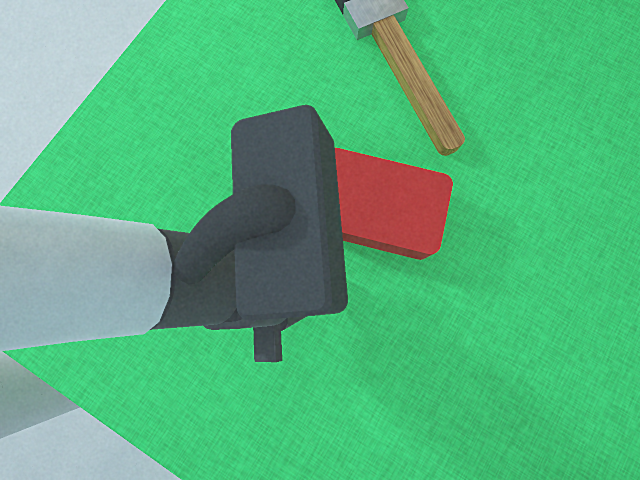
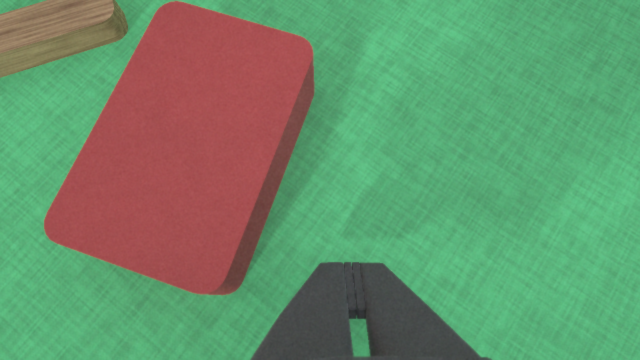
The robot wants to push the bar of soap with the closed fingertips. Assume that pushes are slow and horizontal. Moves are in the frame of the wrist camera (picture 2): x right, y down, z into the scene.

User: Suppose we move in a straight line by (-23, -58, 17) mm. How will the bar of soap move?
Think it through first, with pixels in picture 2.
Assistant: The push goes from (351, 266) to (285, 101).
In picture 2, it goes mostly up.
The center of mass is at (199, 146). Projected to the push's height, it's at (203, 152).
The push's line passes right of the center of mass.
Pushing up, right of the center of mass, turns it counterclockwise.
Answer: It slides, and turns counterclockwise by about 10° (seen from above).
